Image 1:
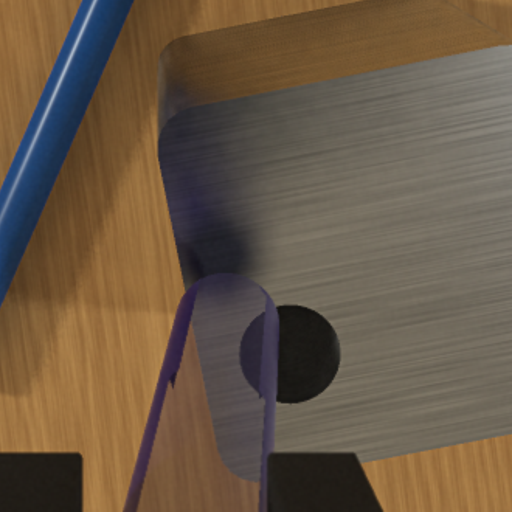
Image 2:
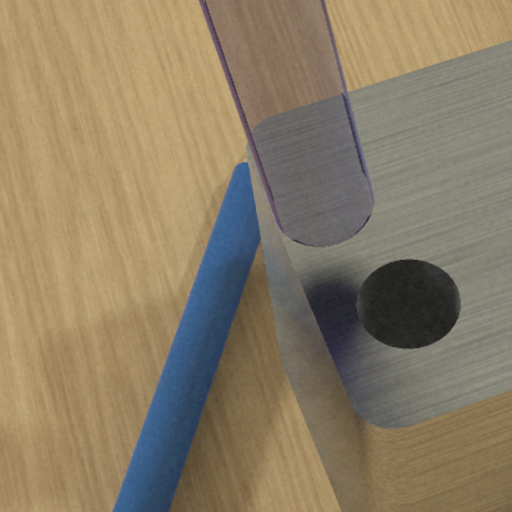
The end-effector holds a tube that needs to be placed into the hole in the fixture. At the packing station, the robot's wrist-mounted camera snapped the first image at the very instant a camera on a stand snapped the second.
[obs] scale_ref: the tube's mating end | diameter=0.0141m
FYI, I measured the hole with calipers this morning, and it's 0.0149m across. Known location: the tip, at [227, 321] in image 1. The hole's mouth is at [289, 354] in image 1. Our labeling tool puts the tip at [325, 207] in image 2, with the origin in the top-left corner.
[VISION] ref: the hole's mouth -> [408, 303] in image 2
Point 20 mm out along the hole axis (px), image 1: [305, 415]
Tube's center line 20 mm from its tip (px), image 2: [299, 121]
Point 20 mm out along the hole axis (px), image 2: [406, 226]
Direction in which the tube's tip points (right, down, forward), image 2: [0.11, 0.52, 0.85]
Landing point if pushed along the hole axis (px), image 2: [330, 256]
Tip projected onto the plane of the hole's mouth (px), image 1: [222, 288]
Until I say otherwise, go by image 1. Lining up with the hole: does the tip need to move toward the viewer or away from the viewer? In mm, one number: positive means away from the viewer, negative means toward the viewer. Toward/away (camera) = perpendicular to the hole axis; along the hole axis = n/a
12
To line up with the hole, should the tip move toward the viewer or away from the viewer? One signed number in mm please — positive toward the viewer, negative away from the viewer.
-12
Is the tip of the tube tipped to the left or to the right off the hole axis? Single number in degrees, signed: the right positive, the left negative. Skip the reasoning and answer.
5.8
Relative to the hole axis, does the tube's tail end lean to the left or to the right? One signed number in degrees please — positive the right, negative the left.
-5.8
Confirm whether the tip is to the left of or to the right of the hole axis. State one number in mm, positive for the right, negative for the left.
-8
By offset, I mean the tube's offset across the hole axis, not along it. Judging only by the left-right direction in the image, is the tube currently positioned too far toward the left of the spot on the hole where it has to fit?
Yes
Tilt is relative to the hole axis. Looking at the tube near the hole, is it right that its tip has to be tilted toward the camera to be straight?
Yes
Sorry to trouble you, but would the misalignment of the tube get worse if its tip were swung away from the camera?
Yes
